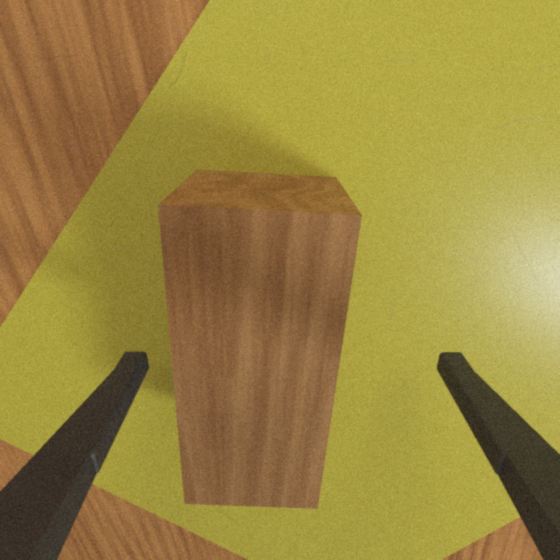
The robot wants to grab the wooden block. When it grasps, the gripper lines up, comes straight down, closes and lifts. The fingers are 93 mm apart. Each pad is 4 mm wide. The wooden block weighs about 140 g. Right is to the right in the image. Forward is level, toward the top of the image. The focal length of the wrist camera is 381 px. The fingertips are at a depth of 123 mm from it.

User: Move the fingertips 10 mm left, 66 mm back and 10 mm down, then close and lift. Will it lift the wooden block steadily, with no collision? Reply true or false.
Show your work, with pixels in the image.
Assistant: Open fingertips: (154, 472) and (375, 472)
Their height above the table: 25 mm
Way in: clear.
Between the pads: nothing. They close 7 mm to the side of it.
Answer: false
